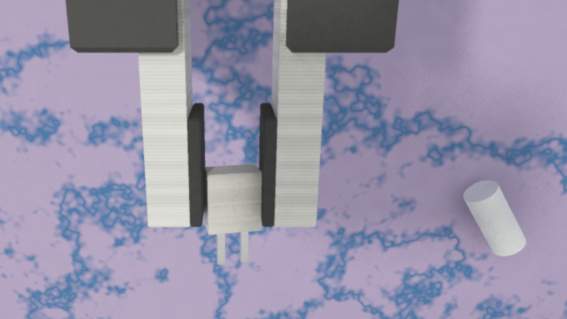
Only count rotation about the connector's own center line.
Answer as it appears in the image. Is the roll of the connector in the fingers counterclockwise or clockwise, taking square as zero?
Counterclockwise

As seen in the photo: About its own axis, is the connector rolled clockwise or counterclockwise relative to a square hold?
Counterclockwise

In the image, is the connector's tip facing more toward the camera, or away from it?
Away
